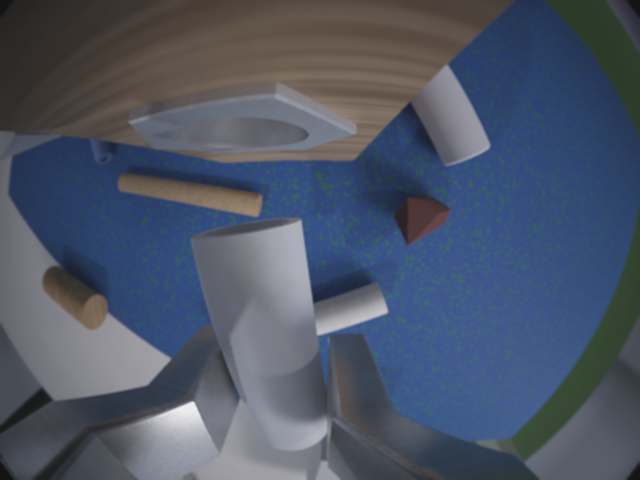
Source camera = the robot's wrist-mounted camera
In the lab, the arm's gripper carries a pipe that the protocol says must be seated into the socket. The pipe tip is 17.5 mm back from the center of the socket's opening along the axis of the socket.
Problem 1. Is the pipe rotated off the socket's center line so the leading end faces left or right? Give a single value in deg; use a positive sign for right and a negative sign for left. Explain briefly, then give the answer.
Leading end at (245, 227)
50 mm back along its center line: (288, 406)
If it were straight, that would be at (265, 403)
The difference has a component of 21.6 px right
At about 3.51 px/mm, that's 21.6 / 3.51 = 6.2 mm
Its tail end leans asin(6.2 / 50) = 7° that way, so its leading end points left
Answer: -7
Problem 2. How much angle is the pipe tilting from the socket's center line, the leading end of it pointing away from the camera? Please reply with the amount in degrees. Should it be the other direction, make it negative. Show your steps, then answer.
If it were straight, the pipe would be seen about 99° from end-on
It's seen about 95° from end-on
Its tail end leans 99 - 95 = 4° closer to the camera, so its leading end points farther from the camera
Answer: 4
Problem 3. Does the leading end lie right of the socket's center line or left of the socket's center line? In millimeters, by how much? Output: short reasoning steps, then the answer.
Leading end at (245, 227), socket at (240, 136)
Gap along the axis ≈ 17.5 mm
Pushed straight in, it lands at (245, 138)
Its miss has a component of 5.4 px right
Scale that way ≈ 5.16 px/mm
Offset = 5.4 / 5.16 = 1.0 mm
Answer: right, 1.0 mm
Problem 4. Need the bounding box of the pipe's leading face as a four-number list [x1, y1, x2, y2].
[190, 217, 300, 239]
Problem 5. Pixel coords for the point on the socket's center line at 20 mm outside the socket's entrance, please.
(240, 241)
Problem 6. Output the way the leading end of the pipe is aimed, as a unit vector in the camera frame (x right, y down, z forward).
[-0.12, -0.97, -0.19]
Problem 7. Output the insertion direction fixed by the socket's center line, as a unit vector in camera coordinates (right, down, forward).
[0.02, -0.98, -0.21]
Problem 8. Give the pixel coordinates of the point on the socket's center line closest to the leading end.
(240, 228)
